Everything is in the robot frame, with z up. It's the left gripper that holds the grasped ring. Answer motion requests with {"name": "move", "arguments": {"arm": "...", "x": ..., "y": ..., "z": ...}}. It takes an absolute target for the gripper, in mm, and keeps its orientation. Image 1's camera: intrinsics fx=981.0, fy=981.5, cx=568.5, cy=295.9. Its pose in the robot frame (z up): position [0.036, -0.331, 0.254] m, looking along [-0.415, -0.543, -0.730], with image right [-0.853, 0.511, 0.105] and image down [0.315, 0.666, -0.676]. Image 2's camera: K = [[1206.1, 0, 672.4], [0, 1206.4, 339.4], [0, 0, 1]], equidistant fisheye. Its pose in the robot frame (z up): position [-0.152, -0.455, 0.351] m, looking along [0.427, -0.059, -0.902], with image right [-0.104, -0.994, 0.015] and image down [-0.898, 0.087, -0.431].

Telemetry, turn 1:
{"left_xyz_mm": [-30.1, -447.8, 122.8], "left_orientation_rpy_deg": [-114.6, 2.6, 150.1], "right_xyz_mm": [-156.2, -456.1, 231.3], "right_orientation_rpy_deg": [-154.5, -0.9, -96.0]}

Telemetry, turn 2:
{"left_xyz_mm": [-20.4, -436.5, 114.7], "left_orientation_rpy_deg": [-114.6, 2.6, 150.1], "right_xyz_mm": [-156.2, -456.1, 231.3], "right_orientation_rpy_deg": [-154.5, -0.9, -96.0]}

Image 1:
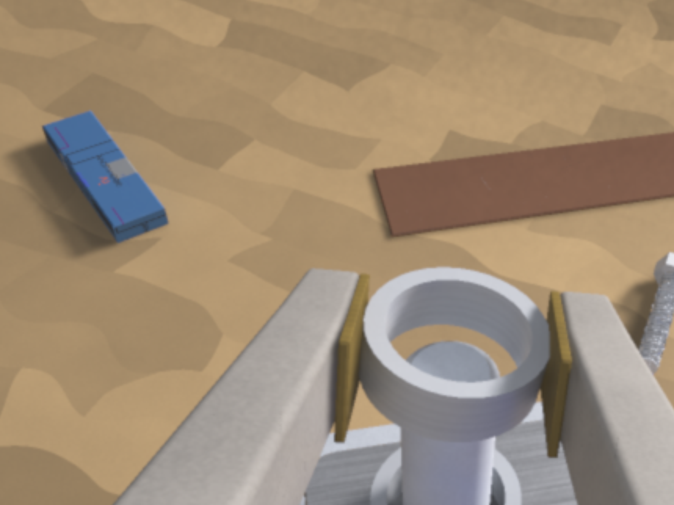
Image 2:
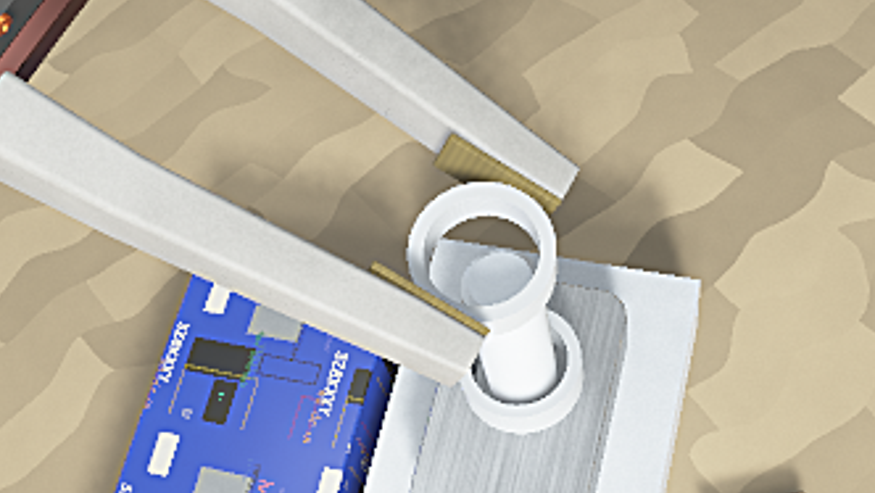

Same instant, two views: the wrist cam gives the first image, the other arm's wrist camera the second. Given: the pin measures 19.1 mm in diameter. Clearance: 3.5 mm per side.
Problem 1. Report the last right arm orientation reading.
[-154.5, -0.9, -96.0]
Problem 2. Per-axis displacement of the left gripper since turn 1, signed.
[9.7, 11.3, -8.1]
